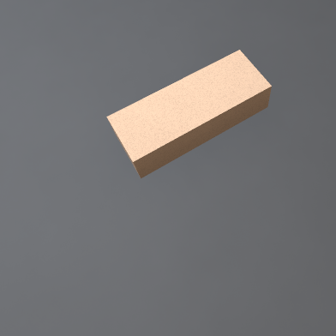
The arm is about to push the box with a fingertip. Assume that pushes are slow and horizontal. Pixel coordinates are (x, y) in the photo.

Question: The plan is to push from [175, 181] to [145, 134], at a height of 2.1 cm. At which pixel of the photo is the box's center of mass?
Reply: [192, 111]

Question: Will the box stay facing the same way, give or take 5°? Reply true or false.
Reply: false
